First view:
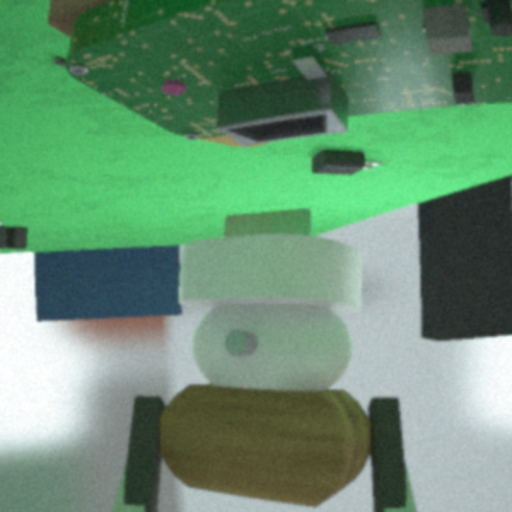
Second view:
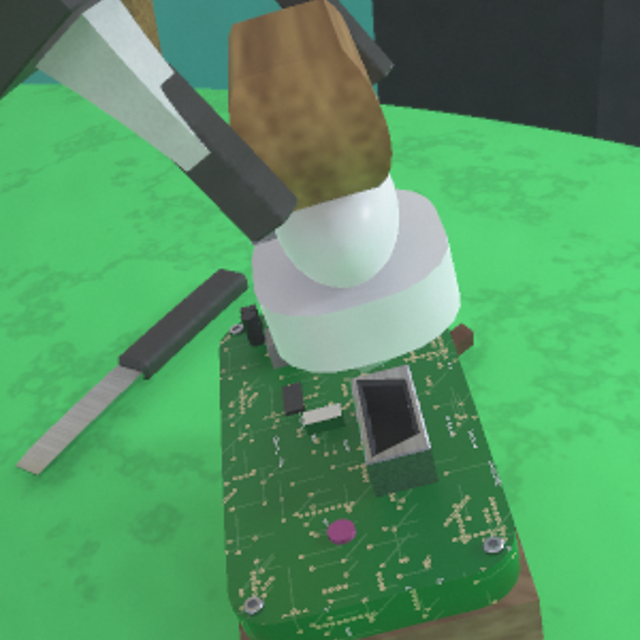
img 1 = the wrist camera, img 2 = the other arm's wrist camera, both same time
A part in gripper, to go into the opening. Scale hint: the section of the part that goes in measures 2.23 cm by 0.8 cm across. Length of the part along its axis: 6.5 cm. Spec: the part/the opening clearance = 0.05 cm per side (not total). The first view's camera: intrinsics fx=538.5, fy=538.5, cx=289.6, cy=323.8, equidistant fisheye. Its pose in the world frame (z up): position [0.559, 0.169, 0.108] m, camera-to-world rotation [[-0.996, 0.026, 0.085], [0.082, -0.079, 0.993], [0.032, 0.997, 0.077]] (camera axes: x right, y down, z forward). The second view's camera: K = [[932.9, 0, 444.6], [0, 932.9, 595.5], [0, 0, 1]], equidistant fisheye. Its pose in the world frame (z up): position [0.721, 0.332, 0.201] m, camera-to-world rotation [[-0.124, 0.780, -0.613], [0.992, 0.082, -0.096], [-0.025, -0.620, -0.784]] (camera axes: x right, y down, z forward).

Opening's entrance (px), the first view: (282, 129)
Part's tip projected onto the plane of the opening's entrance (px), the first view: (275, 132)
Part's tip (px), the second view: (373, 337)
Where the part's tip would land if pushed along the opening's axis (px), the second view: (393, 416)
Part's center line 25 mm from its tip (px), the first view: (269, 320)
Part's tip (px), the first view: (273, 215)
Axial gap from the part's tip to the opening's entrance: 22 mm
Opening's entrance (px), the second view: (387, 410)
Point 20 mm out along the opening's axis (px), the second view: (369, 338)
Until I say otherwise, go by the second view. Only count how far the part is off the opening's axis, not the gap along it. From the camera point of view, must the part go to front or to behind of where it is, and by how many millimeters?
To behind, 2 mm
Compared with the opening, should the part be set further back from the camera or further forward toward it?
Further back
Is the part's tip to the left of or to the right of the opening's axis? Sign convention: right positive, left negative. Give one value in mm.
1
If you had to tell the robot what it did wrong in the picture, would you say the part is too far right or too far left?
I'd say it's too far right.
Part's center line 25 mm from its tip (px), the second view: (342, 233)
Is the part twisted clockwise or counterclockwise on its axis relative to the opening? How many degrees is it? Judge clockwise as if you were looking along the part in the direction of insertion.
0 degrees
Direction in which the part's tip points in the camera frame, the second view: [0.18, 0.58, 0.79]
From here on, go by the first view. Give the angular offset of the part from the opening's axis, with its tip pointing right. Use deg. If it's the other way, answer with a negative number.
1
